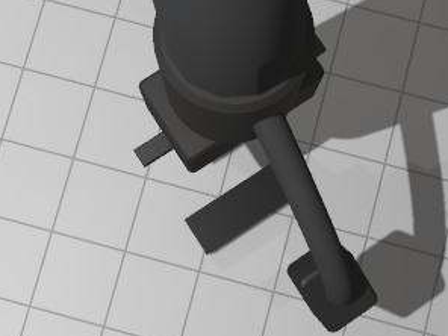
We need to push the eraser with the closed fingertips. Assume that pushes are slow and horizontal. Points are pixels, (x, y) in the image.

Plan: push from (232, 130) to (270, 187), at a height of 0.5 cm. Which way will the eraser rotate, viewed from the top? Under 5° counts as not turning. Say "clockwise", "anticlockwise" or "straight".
clockwise
